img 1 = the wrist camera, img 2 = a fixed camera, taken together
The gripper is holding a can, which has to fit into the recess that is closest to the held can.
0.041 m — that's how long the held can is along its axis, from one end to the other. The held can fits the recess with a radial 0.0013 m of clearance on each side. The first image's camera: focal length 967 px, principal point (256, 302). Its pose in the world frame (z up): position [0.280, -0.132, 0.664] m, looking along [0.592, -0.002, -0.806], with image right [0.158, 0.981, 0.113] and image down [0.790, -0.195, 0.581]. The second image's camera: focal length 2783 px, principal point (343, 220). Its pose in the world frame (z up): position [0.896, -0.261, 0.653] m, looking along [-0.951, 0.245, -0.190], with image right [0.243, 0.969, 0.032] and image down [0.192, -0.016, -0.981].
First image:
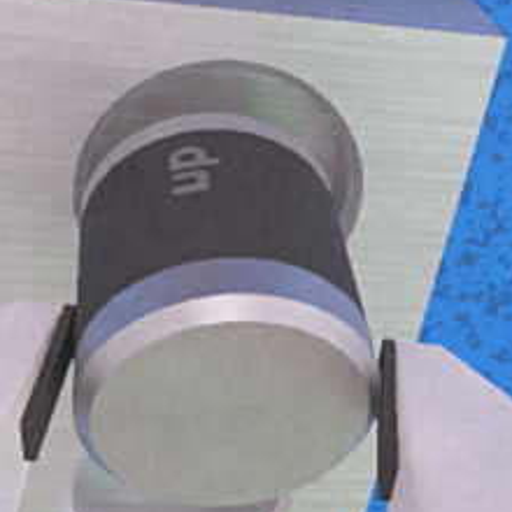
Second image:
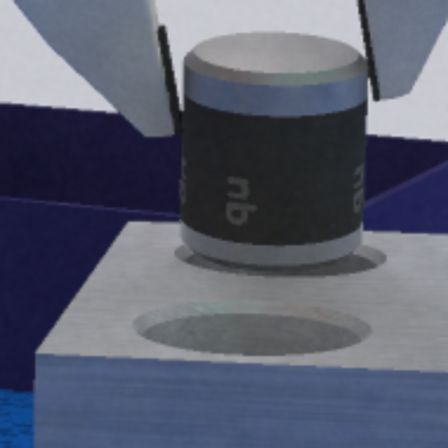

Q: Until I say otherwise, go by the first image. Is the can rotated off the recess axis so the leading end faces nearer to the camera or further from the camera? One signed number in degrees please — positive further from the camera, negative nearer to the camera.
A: -7
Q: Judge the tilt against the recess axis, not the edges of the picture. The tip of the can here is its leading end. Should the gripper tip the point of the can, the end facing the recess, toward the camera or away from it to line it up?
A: Away from it
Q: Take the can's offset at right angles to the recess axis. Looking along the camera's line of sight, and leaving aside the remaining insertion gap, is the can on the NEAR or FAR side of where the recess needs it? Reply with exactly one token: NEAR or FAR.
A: FAR
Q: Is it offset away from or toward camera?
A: Away
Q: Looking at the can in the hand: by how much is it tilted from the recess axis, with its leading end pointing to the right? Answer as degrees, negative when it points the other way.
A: +1
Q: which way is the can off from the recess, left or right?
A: left
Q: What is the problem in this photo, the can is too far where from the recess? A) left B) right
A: A
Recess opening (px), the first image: (220, 198)
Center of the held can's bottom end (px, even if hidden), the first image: (207, 213)
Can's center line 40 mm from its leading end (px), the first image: (230, 418)
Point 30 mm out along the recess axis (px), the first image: (240, 317)
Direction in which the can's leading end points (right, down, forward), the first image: [-0.11, -0.67, 0.73]
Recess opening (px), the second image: (280, 254)
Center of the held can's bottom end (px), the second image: (271, 245)
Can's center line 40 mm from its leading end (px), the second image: (276, 55)
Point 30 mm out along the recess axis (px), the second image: (284, 109)
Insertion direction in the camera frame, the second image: [-0.03, 0.98, 0.19]
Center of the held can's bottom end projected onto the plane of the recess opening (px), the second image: (270, 255)
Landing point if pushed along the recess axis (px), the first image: (206, 206)
